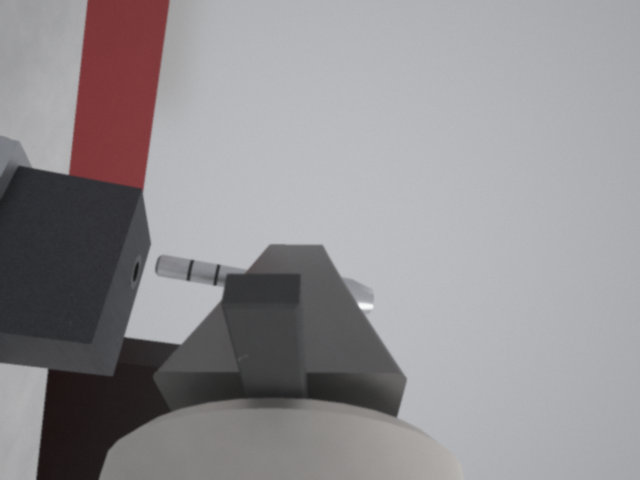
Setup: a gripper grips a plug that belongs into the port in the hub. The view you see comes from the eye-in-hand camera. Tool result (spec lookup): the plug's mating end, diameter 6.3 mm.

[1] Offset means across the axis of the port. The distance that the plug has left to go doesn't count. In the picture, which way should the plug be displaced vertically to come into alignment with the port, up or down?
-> Down
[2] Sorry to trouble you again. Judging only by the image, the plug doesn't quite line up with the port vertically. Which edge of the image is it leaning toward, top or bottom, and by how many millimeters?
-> Top, 3.2 mm
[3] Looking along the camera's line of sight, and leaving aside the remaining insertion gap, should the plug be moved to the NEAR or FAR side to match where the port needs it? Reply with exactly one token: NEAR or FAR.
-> FAR
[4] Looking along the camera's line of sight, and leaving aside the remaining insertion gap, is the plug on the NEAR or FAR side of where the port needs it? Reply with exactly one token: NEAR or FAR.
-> NEAR
